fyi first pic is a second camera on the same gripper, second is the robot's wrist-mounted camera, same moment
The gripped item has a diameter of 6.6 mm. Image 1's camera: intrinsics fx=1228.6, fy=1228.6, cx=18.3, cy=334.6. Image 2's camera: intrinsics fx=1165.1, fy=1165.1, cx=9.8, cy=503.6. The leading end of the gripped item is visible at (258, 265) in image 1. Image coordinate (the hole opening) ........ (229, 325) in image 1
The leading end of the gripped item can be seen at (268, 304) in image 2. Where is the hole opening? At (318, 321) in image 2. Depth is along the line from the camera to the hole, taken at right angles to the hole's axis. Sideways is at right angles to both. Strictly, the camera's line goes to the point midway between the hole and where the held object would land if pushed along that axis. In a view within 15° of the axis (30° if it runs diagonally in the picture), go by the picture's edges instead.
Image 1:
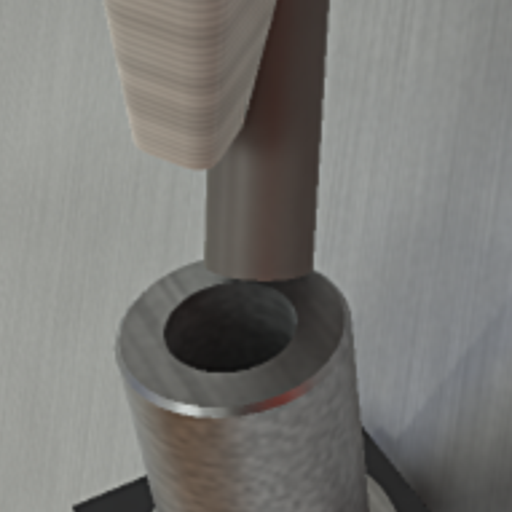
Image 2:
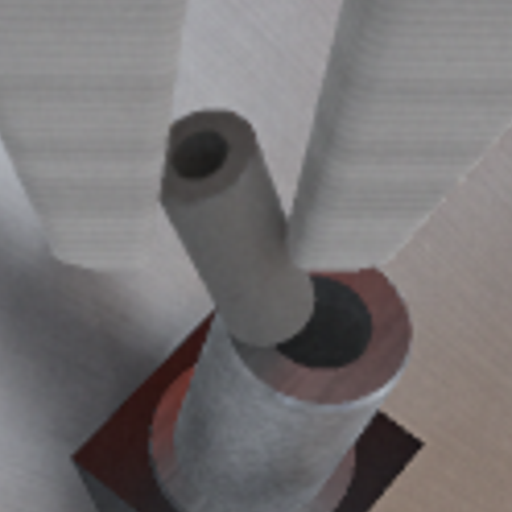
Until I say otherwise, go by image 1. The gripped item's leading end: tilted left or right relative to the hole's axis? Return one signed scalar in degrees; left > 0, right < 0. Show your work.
Leading end at (258, 265)
10 mm back along its center line: (265, 99)
If it were straight, that would be at (237, 128)
The difference has a component of 34.8 px right
At about 18.01 px/mm, that's 34.8 / 18.01 = 1.9 mm
Its rear end leans asin(1.9 / 10) = 11° that way, so its leading end points left
So: 11
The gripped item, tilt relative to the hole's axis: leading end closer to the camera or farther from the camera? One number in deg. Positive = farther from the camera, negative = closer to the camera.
-23
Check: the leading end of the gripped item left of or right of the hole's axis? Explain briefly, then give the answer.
Leading end at (258, 265), hole at (229, 325)
Gap along the axis ≈ 1.6 mm
Pushed straight in, it lands at (261, 284)
Its miss has a component of 38.1 px right
Scale that way ≈ 16.72 px/mm
Offset = 38.1 / 16.72 = 2.3 mm
So: right
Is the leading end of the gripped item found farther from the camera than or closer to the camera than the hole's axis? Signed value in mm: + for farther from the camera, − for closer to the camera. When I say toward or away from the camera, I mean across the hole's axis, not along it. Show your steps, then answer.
Image 1: leading end at (258, 265), hole at (229, 325)
Image 2: leading end at (268, 304), hole at (318, 321)
Let g be the gap along the axis, d the offset away from image 1's camera, and s the offset to the right in image 1
s ≈ 2.3 mm
In image 1 it looks 3.3 mm out along the axis: 0.74 g + 0.67 d - 0.01 s = 3.3
In image 2 it looks -0.4 mm out along the axis: 0.57 g - 0.7 d + 0.43 s = -0.4
Solving: g = 1.6 mm, d = 3.2 mm
So: 3.2
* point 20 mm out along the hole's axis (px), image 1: (176, 32)
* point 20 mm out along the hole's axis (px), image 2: (415, 139)
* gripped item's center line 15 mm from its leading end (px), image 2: (214, 187)
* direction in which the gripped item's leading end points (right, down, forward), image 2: [0.40, 0.32, 0.86]
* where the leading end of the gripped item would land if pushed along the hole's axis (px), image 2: (263, 315)
